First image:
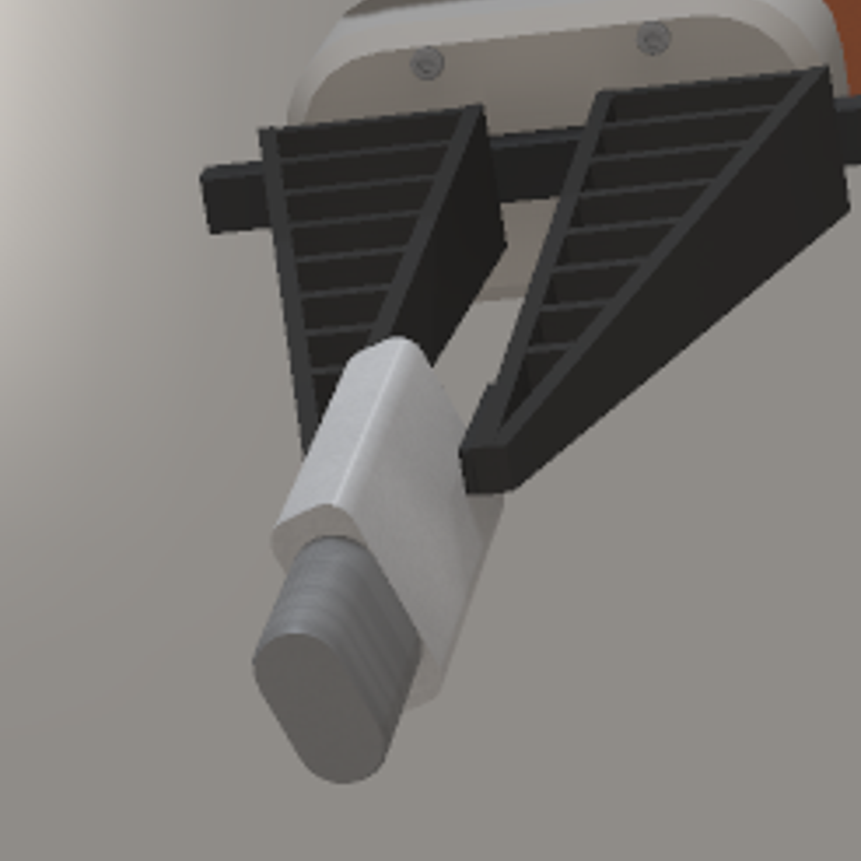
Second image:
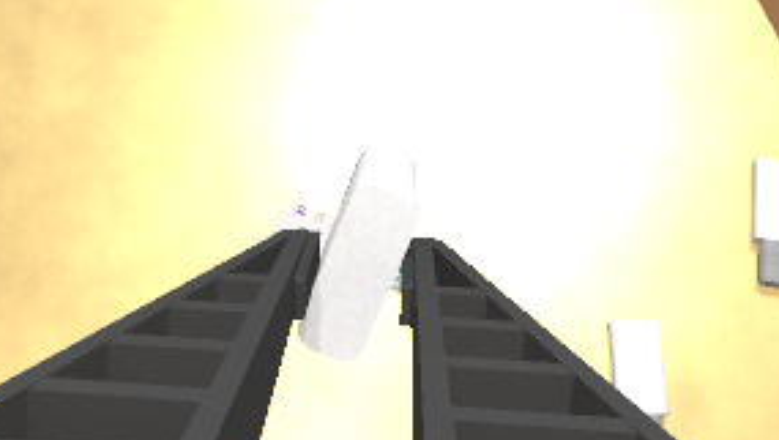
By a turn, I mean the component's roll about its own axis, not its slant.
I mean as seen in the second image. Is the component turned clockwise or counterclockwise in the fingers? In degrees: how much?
clockwise, 20°
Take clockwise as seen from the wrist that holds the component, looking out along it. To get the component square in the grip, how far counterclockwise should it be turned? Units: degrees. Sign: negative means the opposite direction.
20
